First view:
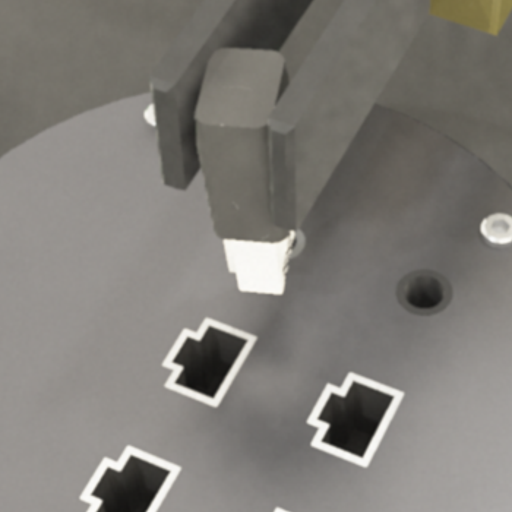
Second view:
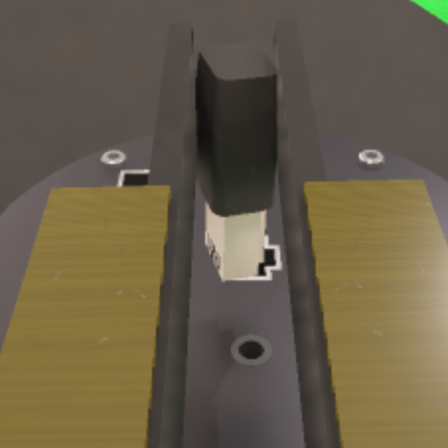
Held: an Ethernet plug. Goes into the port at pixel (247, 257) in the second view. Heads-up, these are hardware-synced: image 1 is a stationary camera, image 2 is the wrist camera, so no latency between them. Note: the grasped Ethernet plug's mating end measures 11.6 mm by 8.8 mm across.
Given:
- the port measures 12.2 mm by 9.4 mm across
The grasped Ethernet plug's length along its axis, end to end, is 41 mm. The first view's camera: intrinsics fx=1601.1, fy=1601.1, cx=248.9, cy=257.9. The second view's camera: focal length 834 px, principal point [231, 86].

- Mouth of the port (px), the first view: [211, 361]
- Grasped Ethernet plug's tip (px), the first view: [267, 262]
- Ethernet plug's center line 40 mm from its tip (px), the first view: [240, 91]
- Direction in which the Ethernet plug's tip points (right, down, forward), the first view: [0.10, 0.59, 0.80]
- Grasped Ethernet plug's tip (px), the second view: [230, 259]
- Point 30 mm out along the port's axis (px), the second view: [249, 132]
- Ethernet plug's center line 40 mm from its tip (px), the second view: [237, 64]
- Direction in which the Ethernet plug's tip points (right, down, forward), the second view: [-0.03, 0.90, 0.44]
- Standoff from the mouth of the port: 10.9 mm
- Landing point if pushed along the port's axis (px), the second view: [230, 304]
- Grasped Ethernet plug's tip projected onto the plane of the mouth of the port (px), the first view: [271, 302]
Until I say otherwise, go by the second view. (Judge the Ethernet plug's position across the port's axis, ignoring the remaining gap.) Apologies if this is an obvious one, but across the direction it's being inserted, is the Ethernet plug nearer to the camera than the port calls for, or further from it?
nearer
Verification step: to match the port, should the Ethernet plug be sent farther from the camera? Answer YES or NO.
YES
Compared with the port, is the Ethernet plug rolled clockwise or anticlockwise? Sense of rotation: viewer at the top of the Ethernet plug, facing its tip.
Anticlockwise
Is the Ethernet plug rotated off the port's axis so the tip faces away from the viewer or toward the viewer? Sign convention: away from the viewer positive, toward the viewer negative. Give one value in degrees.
-1
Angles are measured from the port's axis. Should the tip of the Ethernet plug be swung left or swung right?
It should be swung right.
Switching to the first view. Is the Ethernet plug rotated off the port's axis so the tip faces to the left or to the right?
Right
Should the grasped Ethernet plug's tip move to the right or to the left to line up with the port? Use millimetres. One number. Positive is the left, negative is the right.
10.6
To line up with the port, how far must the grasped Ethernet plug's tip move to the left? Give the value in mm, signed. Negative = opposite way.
10.6
